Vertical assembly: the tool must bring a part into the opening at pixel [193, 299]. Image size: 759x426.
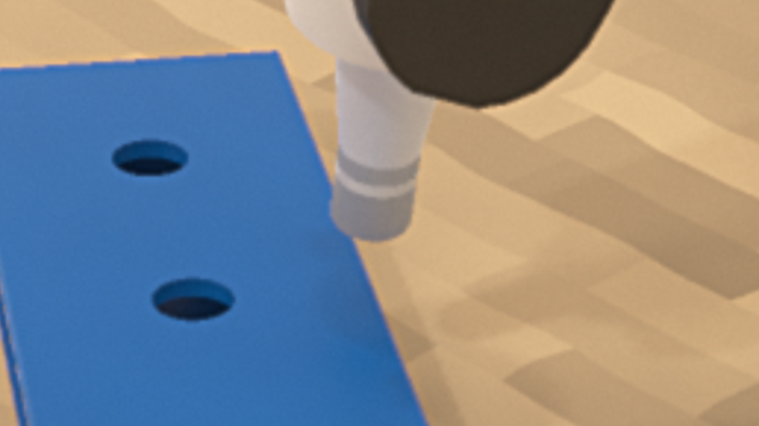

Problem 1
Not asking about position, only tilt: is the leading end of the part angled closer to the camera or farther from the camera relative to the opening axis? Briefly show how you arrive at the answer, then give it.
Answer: Leading end at (370, 217)
10 mm back along its center line: (384, 111)
If it were straight, that would be at (374, 100)
The difference has a component of 9.0 px closer to the camera
At about 6.08 px/mm, that's 9.0 / 6.08 = 1.5 mm
Its top leans asin(1.5 / 10) = 9° that way, so its leading end points farther from the camera
=> farther
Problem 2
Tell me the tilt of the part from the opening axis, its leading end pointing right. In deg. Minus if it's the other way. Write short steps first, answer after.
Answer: Leading end at (370, 217)
10 mm back along its center line: (384, 111)
If it were straight, that would be at (374, 100)
The difference has a component of 9.3 px right
At about 13.13 px/mm, that's 9.3 / 13.13 = 0.7 mm
Its top leans asin(0.7 / 10) = 4° that way, so its leading end points left
=> -4
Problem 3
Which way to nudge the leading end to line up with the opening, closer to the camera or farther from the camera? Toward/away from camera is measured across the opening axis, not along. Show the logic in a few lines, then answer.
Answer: Leading end at (370, 217), opening at (193, 299)
Gap along the axis ≈ 5.7 mm
Pushed straight in, it lands at (368, 281)
Its miss has a component of 20.8 px farther from the camera
Scale that way ≈ 6.45 px/mm
Offset = 20.8 / 6.45 = 3.2 mm
=> closer
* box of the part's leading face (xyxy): [330, 192, 410, 243]
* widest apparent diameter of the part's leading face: 81 px
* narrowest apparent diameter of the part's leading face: 50 px
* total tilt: 9°
